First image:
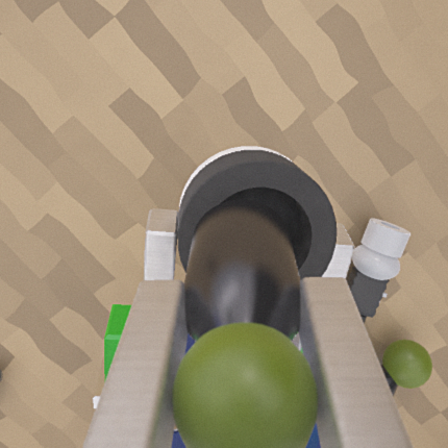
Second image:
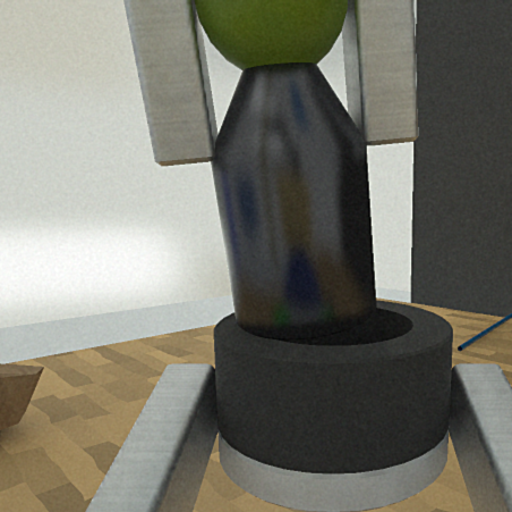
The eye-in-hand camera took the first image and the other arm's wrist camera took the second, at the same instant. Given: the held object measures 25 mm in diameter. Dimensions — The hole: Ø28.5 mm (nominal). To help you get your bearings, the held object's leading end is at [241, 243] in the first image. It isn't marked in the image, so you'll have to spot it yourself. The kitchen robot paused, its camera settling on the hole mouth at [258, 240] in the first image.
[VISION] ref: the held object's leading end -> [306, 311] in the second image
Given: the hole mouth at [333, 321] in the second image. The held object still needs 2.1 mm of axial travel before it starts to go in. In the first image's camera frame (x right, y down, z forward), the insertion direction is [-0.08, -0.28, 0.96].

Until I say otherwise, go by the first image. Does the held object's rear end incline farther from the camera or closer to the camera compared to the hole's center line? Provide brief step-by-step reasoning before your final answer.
If it were straight, the held object would be seen about 22° from end-on
It's seen about 28° from end-on
Its rear end leans 28 - 22 = 6° farther from the camera, so its leading end points closer to the camera
Final answer: farther
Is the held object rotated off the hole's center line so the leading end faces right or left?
right
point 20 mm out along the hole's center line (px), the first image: [272, 272]
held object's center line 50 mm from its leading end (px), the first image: [244, 398]
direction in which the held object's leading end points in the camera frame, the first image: [0.02, -0.41, 0.91]
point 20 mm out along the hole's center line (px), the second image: [333, 209]
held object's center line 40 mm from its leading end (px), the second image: [279, 67]
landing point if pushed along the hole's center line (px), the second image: [306, 322]
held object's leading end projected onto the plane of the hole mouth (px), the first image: [240, 240]
